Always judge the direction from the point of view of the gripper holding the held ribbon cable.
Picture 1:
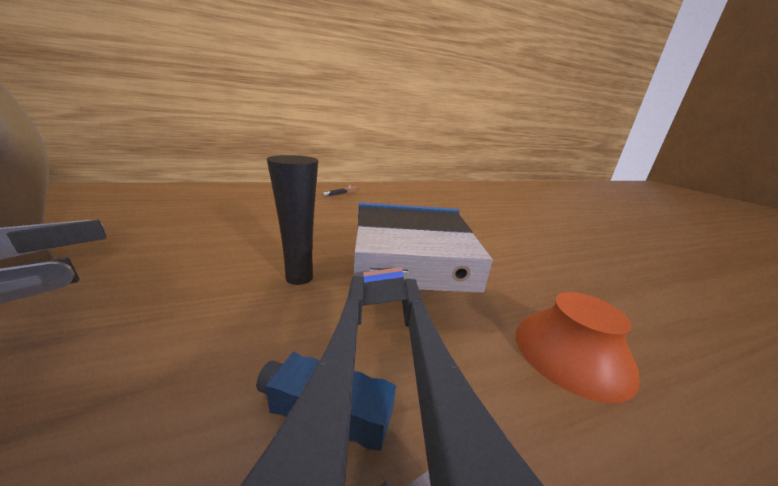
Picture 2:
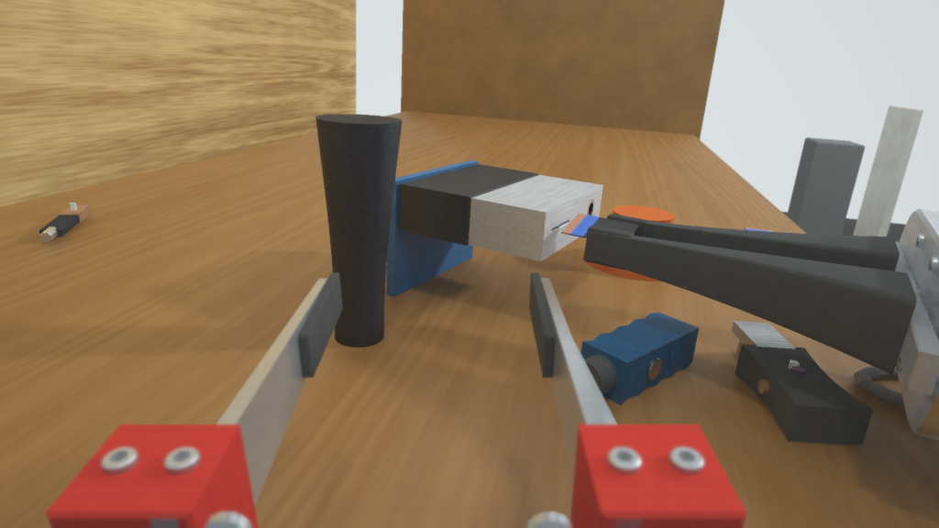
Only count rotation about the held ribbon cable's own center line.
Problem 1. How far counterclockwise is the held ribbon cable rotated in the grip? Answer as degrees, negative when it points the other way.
12.2
